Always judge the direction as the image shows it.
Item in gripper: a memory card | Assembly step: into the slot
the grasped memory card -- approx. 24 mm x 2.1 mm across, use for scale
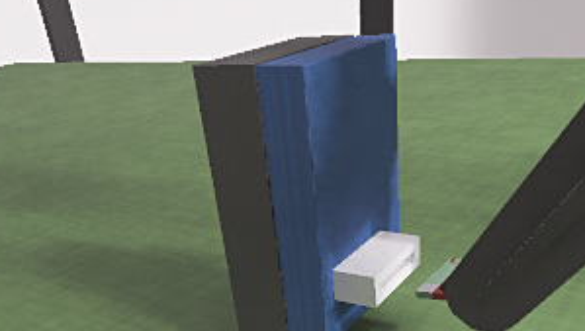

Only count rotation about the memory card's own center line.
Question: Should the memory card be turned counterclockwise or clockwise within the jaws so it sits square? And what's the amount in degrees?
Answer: 0°

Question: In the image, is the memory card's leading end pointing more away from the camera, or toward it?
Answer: away
